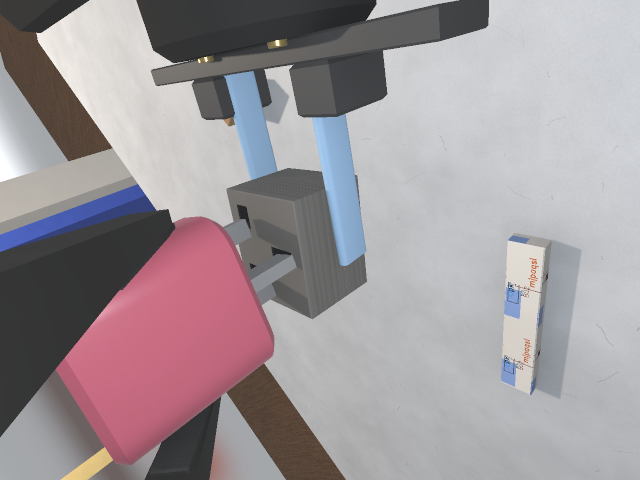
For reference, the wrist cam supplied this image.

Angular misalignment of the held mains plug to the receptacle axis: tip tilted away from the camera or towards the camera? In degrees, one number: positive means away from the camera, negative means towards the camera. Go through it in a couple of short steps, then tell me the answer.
If it were straight, the held mains plug would be seen about 58° from end-on
It's seen about 63° from end-on
Its rear end leans 63 - 58 = 5° away from the camera, so its tip points towards the camera
Answer: -5

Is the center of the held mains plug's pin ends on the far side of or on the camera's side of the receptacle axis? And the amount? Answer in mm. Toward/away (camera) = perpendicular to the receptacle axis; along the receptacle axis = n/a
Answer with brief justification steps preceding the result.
Tip at [274, 258], receptacle at [267, 252]
Gap along the axis ≈ 1.8 mm
Pushed straight in, it lands at [278, 256]
Its miss has a component of 8.5 px towards the camera
Scale that way ≈ 1.64 px/mm
Offset = 8.5 / 1.64 = 5.2 mm
Answer: Camera's side, 5.2 mm

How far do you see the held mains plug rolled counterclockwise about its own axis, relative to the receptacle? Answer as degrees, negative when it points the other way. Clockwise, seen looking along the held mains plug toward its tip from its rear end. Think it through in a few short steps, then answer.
Across its tip, its midline runs from [257, 217] to [290, 297]
Matched to the receptacle, that would run from [263, 218] to [284, 295]
So it's rolled about 13° counterclockwise
Answer: 13

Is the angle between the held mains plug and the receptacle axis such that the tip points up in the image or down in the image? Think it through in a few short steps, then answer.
Tip at [274, 258]
50 mm back along its center line: [116, 352]
If it were straight, that would be at [112, 341]
The difference has a component of 11.9 px down in the image
At about 4.16 px/mm, that's 11.9 / 4.16 = 2.9 mm
Its rear end leans asin(2.9 / 50) = 3° that way, so its tip points up in the image
Answer: Up

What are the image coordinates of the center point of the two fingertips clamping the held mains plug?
[182, 309]

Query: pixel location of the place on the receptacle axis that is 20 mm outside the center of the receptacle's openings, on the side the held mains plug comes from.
[214, 278]

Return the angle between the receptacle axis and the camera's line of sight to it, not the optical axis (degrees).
59°

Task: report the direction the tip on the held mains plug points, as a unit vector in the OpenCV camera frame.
[0.71, -0.43, 0.56]
